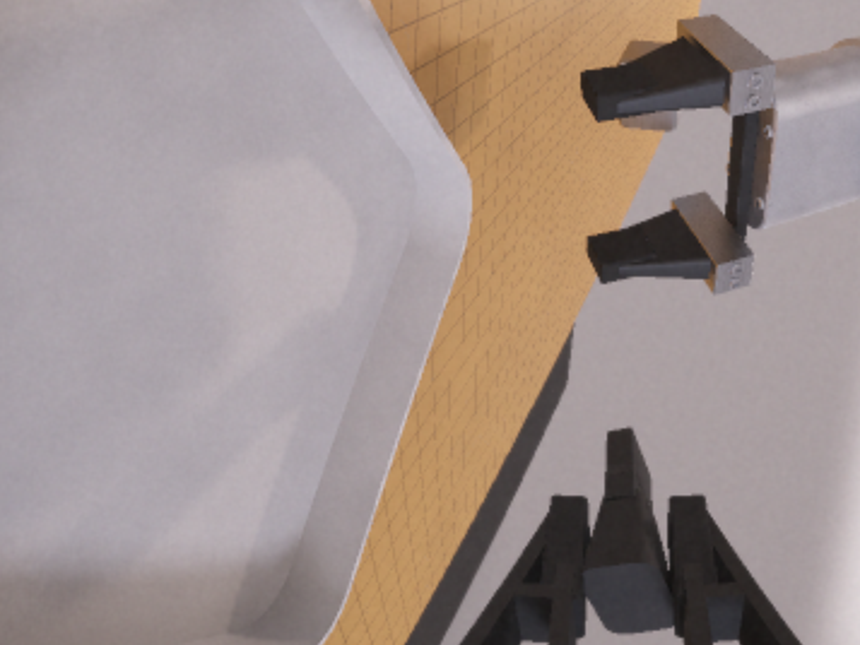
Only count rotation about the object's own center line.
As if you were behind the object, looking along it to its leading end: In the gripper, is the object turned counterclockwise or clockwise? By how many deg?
15° counterclockwise
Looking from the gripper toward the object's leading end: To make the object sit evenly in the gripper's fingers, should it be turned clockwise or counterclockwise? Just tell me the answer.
Clockwise
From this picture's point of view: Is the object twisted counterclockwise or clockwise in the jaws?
Counterclockwise
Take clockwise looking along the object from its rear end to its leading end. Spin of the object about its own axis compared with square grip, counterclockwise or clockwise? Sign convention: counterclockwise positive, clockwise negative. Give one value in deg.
15
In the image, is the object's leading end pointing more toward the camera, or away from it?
Away
